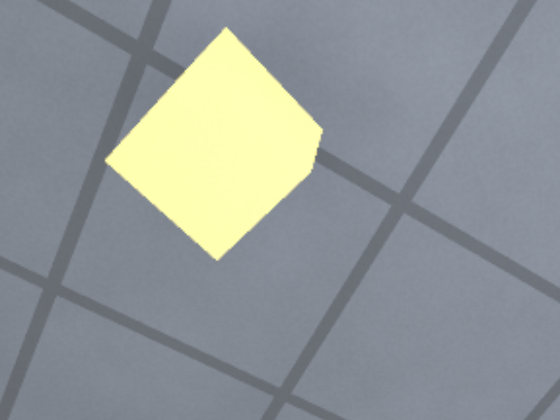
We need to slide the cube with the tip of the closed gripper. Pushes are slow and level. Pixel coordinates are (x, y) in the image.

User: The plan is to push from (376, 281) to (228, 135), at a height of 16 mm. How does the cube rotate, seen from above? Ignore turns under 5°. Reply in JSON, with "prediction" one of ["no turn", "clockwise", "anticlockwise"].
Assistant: {"prediction": "anticlockwise"}
